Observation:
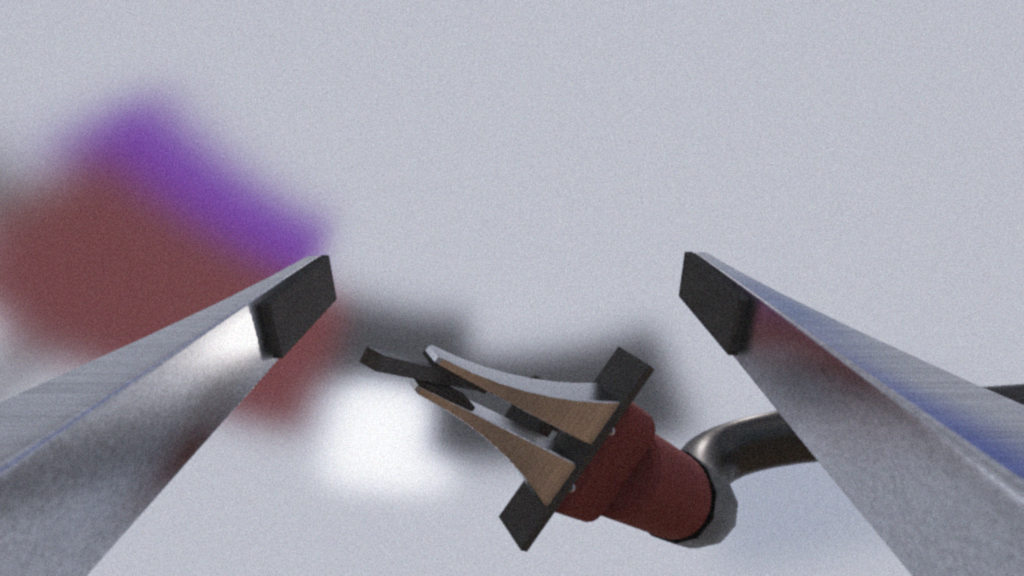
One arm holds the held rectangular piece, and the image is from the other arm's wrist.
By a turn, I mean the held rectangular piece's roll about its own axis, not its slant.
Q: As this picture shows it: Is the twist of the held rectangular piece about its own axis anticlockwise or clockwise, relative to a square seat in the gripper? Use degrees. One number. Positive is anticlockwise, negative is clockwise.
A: 12
